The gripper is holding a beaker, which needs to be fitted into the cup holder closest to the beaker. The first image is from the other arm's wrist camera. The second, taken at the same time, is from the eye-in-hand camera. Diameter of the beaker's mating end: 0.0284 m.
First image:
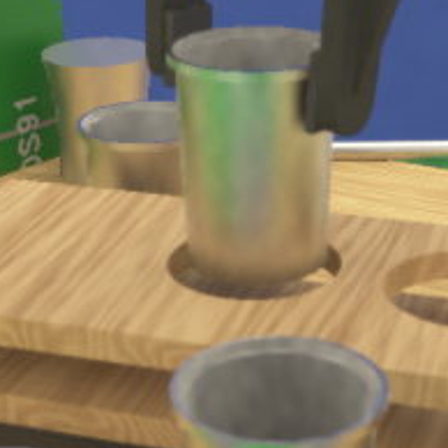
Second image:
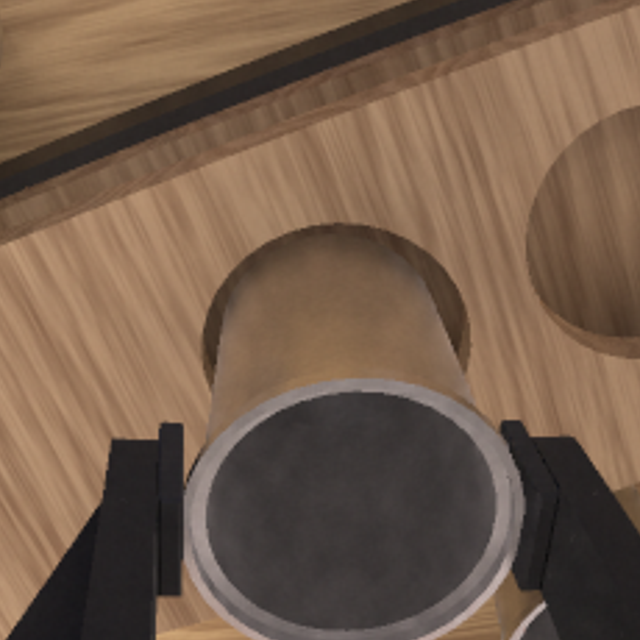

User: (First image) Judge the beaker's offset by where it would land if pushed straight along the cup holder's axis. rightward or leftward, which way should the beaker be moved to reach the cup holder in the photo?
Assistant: leftward
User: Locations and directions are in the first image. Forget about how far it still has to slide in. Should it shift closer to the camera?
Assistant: Yes
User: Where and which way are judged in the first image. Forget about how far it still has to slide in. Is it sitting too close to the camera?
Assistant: No
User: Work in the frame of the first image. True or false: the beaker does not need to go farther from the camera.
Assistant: True
